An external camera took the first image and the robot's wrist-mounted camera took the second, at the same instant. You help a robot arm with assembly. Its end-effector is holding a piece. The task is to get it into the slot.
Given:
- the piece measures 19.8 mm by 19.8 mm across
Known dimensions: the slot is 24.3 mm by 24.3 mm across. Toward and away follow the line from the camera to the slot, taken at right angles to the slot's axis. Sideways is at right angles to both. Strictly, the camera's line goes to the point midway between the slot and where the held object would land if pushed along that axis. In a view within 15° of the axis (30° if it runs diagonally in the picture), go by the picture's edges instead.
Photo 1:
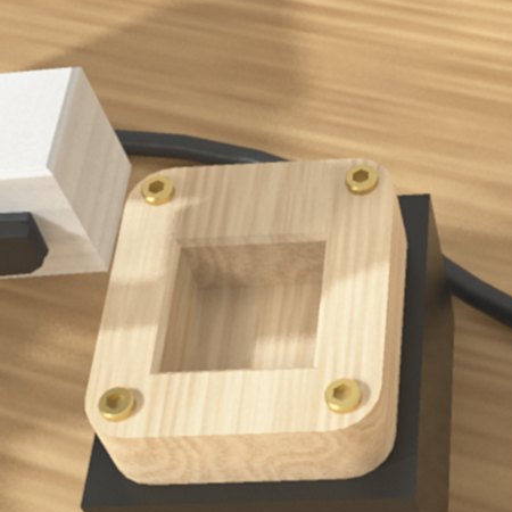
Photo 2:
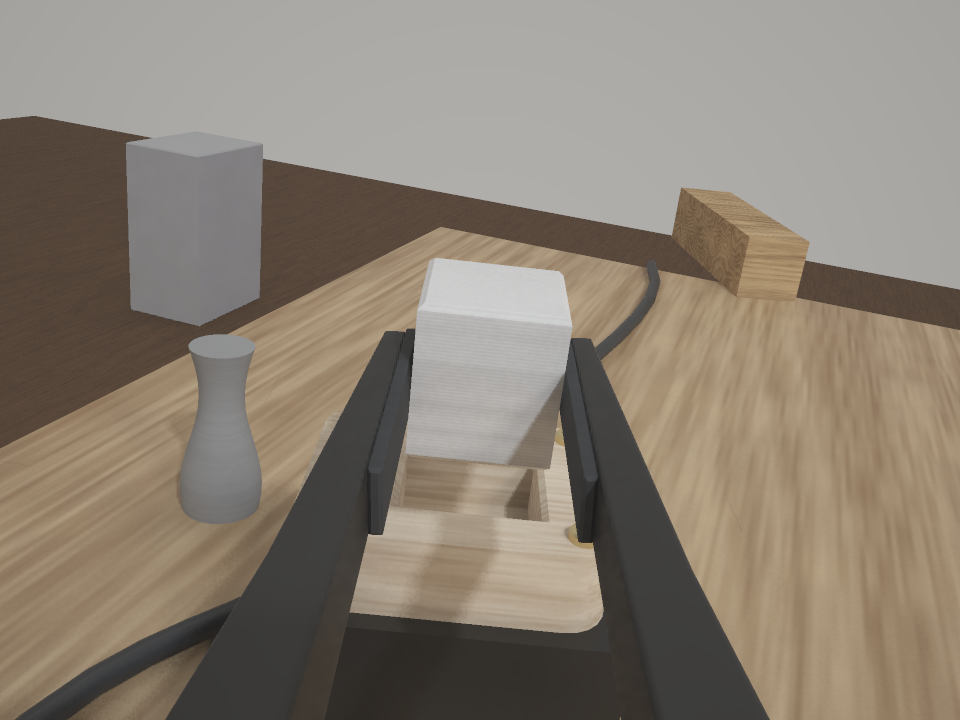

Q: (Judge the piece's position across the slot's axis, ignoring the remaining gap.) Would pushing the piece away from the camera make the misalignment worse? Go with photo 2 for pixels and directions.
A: No
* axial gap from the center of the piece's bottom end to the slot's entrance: 20.3 mm
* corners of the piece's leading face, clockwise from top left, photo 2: (422, 397), (538, 409), (542, 470), (411, 456)
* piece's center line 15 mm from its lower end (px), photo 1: (18, 159)
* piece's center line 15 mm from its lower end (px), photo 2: (490, 338)
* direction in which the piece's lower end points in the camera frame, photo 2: [-0.11, 0.91, 0.41]
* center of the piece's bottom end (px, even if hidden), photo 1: (58, 225)
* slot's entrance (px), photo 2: (471, 475)
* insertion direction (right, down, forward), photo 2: [-0.11, 0.92, 0.37]
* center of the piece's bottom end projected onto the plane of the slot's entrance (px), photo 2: (464, 548)
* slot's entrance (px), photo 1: (243, 301)
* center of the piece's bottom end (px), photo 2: (479, 431)
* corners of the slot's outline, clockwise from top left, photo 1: (178, 243), (325, 236), (312, 362), (156, 368)
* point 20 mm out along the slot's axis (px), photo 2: (484, 372)
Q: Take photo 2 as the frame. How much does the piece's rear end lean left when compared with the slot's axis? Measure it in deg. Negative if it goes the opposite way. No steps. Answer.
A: 0
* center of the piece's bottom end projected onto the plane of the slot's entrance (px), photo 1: (100, 304)
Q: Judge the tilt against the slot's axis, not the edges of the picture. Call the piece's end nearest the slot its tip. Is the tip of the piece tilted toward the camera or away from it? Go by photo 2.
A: away
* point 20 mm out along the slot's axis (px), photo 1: (211, 222)
